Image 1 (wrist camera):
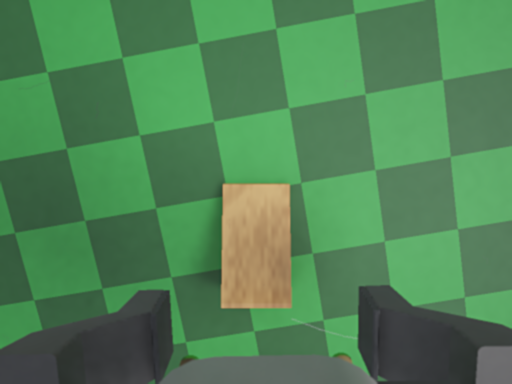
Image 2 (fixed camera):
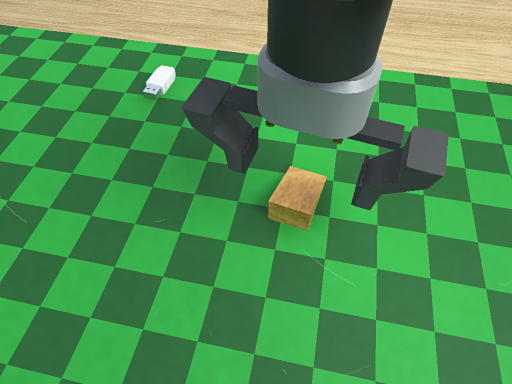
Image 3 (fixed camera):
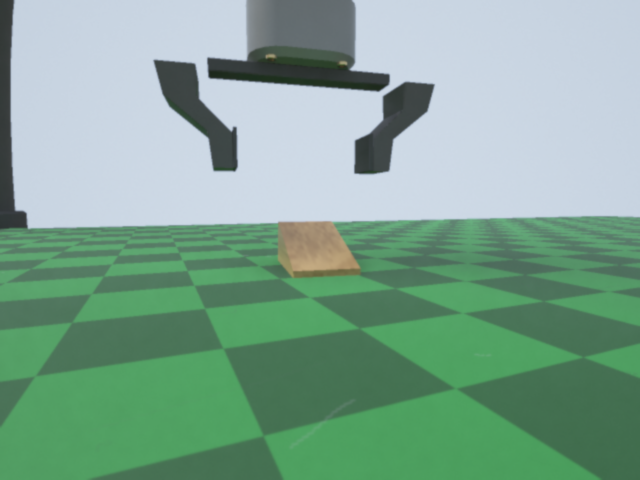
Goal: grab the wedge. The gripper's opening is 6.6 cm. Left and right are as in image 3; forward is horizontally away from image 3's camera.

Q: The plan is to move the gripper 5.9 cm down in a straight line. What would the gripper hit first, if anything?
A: The table
